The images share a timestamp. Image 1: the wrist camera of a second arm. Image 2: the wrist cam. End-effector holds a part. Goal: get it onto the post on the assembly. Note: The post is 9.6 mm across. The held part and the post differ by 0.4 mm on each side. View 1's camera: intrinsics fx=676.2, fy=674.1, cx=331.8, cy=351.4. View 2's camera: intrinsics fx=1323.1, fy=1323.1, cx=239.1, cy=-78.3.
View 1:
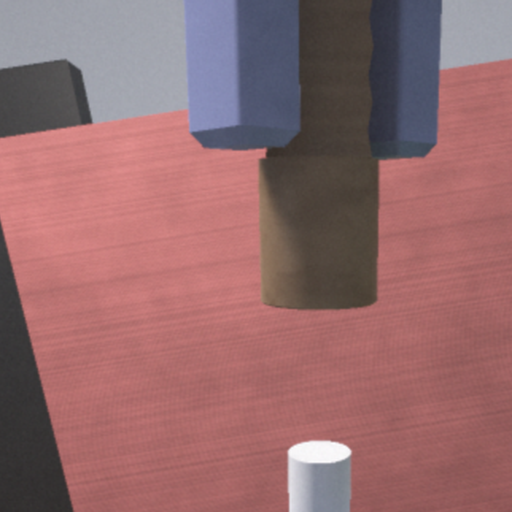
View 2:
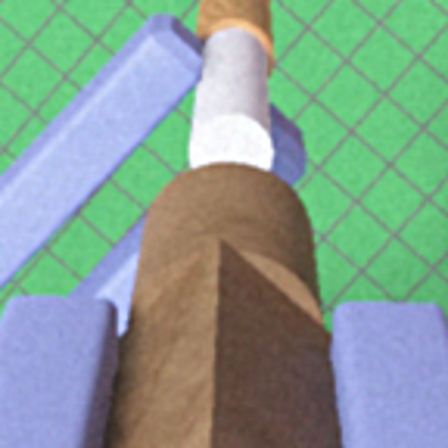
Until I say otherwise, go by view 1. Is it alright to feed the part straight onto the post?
Yes. It's lined up and straight, so slide it straight on.
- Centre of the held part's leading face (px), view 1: (319, 301)
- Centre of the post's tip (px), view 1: (319, 451)
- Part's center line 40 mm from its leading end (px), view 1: (318, 7)
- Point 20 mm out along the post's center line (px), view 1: (319, 324)
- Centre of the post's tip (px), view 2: (230, 153)
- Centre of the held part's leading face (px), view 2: (228, 240)
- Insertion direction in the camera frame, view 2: [0.00, -0.20, 0.98]
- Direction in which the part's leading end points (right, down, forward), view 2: [0.00, -0.20, 0.98]
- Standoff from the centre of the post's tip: 23.4 mm
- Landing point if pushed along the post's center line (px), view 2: (230, 153)
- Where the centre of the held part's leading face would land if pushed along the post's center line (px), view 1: (319, 451)
